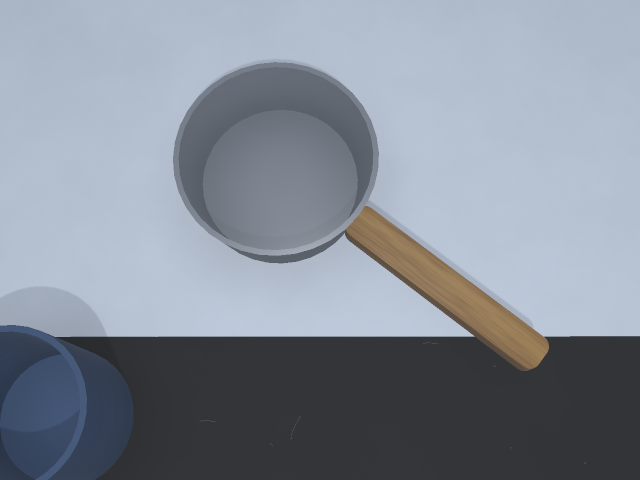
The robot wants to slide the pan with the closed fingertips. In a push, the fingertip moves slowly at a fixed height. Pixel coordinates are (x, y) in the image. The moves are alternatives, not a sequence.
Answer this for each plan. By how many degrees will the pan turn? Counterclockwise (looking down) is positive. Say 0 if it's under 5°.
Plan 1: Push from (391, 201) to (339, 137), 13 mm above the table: 31
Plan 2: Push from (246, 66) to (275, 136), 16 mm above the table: 0
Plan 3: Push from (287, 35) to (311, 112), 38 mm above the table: -12
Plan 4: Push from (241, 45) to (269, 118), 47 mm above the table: 0
